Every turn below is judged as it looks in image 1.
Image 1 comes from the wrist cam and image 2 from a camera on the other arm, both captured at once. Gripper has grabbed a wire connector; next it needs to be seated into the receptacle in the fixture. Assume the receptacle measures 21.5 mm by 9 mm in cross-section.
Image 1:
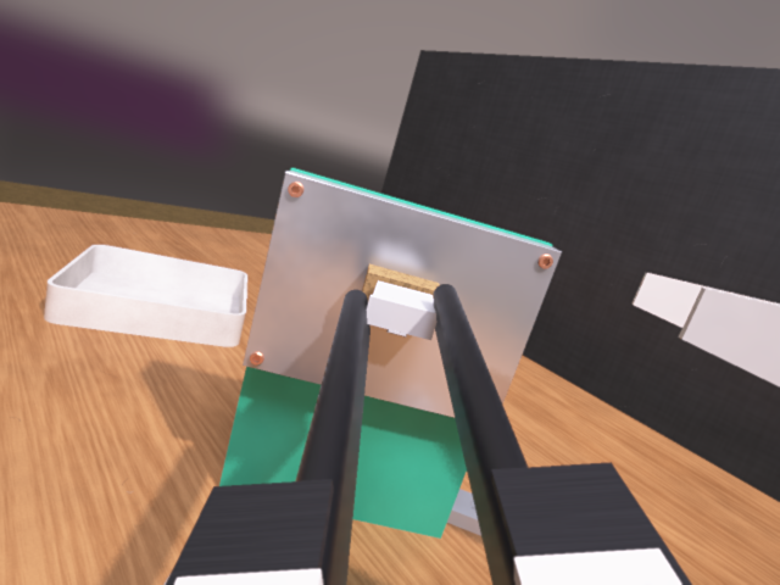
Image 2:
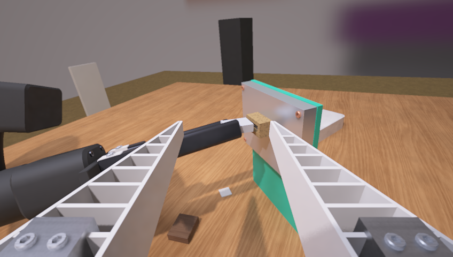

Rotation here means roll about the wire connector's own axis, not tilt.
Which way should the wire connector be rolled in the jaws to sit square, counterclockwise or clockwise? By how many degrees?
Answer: counterclockwise, 18°

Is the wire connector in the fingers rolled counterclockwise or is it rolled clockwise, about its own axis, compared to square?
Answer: clockwise

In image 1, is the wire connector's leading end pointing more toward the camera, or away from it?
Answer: away

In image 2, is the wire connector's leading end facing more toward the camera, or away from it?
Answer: away
